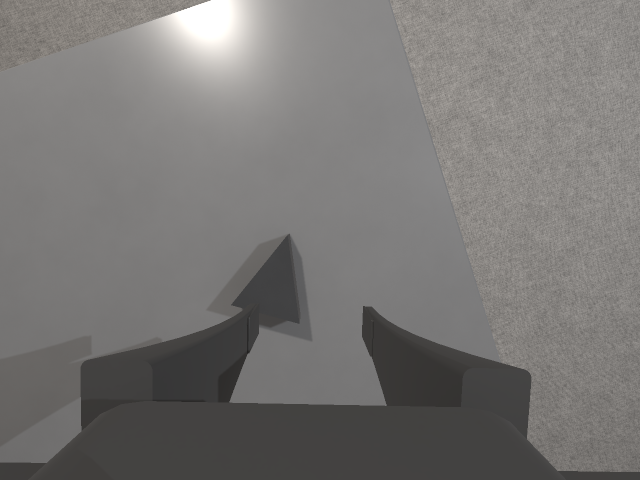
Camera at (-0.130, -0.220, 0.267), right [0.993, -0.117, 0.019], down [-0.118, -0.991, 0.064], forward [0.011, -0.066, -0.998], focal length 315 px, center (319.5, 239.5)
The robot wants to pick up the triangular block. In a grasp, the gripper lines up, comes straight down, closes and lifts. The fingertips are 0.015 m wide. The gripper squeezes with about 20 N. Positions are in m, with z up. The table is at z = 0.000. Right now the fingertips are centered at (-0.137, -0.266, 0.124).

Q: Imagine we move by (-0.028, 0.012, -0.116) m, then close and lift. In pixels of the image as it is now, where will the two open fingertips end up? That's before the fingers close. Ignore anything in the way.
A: (248, 265) and (306, 266)

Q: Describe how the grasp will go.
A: It's held firmly, and lifts cleanly.
